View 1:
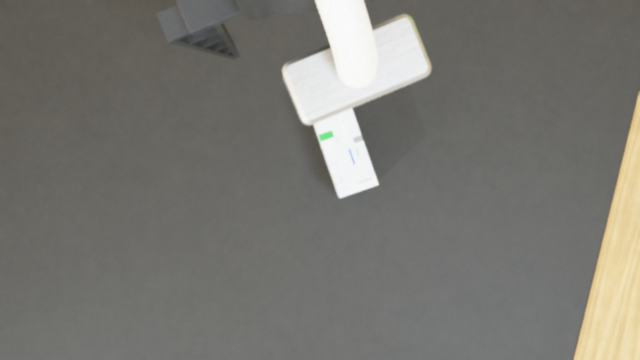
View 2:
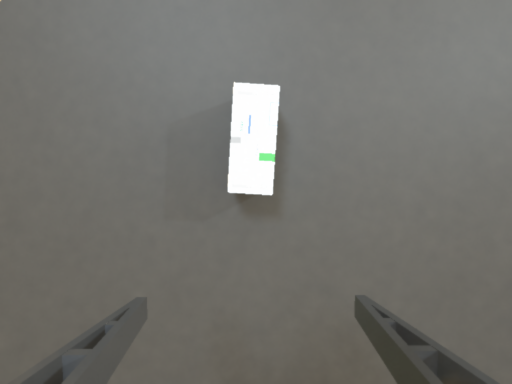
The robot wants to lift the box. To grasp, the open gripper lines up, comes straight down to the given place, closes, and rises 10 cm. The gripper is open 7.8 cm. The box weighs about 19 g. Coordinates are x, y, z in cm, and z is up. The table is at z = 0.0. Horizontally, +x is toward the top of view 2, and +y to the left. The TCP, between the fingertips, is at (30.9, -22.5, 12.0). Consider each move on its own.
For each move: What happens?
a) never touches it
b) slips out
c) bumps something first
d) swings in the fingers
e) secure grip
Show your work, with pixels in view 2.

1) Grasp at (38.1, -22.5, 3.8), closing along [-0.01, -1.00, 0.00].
Open fingertips: (186, 132) and (315, 134)
Their height above the table: 3.8 cm
Way in: clear.
The fingers overlap it by 0.8 cm from their tips.
Width at the pads: 2.6 cm
Once gripped, the pads press on it head-on.
Weight: about 19 g
Center of mass: (253, 142), 0.5 cm horizontally from the middle of where it's gripped
The pads can hold that.
Answer: e

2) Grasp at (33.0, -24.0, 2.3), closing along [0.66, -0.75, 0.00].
Open fingertips: (229, 253) and (318, 175)
Their height above the table: 2.3 cm
Way in: clear.
Between the pads: nothing. They close 0.9 cm to the side of it.
Answer: a

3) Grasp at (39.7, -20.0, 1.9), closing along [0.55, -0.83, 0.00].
Open fingertips: (162, 144) and (261, 77)
Their height above the table: 1.9 cm
Way in: clear.
The fingers overlap it by 2.6 cm from their tips.
They meet a corner or a slope.
That's too steep for friction to hold.
Answer: b

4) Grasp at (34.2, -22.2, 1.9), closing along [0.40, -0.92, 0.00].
Open fingertips: (193, 218) and (300, 172)
Their height above the table: 1.9 cm
Way in: clear.
The fingers overlap it by 2.7 cm from their tips.
They meet a corner or a slope.
That's too steep for friction to hold.
Answer: b

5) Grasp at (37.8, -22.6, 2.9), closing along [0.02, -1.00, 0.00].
Open fingertips: (190, 141) and (314, 139)
Their height above the table: 2.9 cm
Way in: clear.
The fingers overlap it by 1.6 cm from their tips.
Width at the pads: 2.6 cm
Once gripped, the pads press on it head-on.
Weight: about 19 g
Center of mass: (253, 142), 0.1 cm horizontally from the middle of where it's gripped
The pads can hold that.
Answer: e
